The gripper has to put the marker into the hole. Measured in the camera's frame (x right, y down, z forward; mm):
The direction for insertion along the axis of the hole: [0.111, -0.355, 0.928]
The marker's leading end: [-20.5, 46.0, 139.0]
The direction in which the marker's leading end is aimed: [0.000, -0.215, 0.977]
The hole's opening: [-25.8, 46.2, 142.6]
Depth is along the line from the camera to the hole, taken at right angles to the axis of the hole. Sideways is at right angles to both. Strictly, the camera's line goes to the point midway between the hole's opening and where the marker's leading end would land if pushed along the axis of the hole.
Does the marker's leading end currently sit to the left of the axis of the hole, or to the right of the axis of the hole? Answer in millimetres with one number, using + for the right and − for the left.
+4.8
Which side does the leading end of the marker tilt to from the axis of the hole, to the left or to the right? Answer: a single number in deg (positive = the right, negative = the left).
-2.9
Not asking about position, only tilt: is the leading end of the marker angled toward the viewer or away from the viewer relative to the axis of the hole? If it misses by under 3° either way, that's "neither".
away
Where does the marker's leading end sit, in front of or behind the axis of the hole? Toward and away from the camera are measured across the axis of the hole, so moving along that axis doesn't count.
in front
